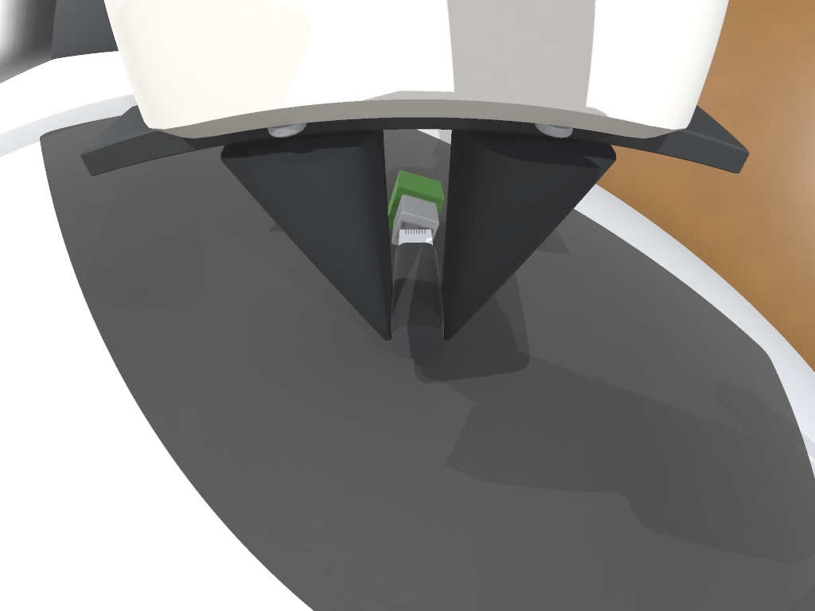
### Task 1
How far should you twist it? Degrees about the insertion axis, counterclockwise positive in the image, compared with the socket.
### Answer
-17.5
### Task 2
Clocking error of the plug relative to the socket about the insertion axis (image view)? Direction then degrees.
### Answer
CCW 17.5 deg
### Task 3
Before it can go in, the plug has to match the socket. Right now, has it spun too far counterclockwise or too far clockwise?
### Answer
counterclockwise
